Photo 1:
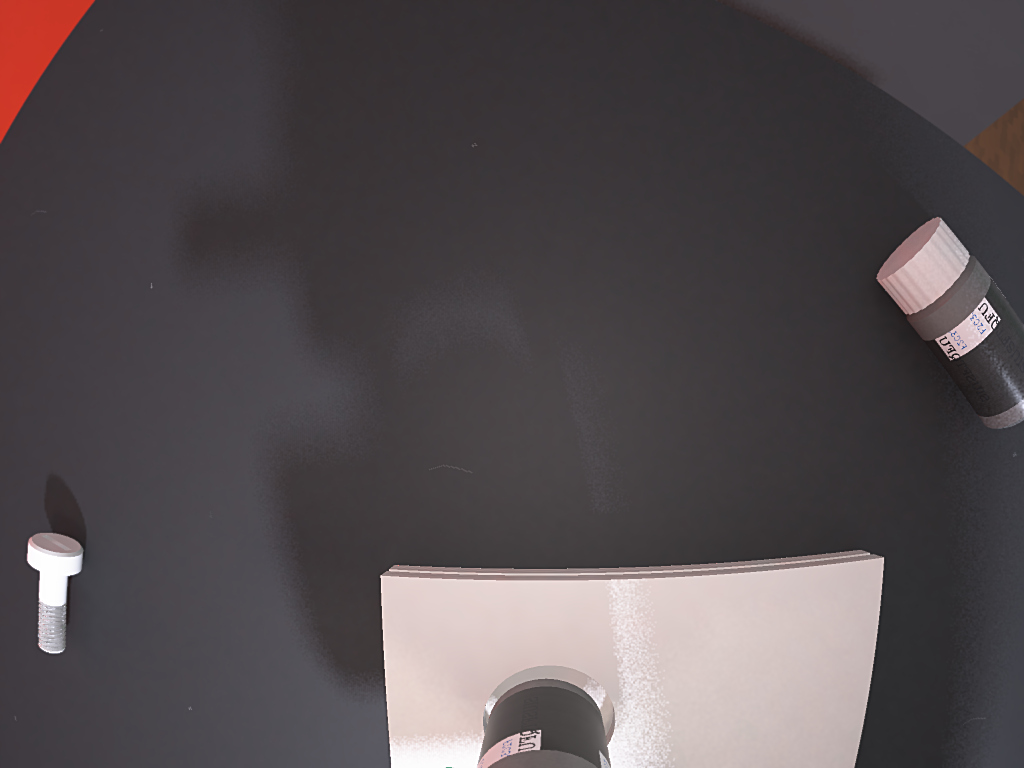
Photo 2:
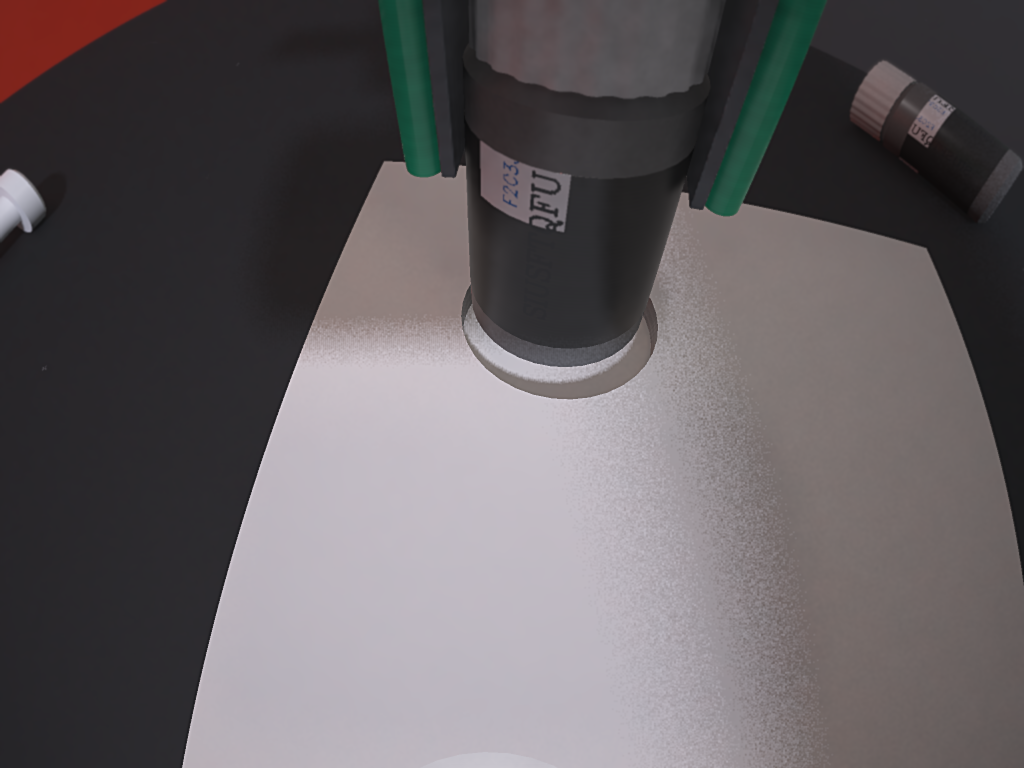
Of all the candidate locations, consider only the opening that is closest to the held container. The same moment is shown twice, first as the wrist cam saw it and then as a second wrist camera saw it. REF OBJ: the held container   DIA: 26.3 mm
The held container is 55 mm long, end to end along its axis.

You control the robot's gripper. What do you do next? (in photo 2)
It's lined up and straight, so push it straight in.
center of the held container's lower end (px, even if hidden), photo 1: [545, 724]
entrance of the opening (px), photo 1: [549, 723]
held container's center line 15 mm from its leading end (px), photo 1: [544, 756]
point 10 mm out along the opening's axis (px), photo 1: [548, 743]
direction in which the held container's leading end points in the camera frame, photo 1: [0.08, 0.10, 0.99]
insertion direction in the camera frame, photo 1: [0.08, 0.10, 0.99]
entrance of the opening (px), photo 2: [560, 313]
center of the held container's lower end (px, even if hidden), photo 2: [557, 304]
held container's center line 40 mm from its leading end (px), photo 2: [587, 65]
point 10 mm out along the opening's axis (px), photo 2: [567, 269]
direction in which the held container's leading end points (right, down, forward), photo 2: [-0.02, 0.53, 0.85]
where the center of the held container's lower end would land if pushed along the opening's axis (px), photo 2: [556, 310]
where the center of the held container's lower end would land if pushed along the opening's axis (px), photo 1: [545, 721]
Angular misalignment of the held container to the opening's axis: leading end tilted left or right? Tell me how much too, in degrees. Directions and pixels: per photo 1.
0°
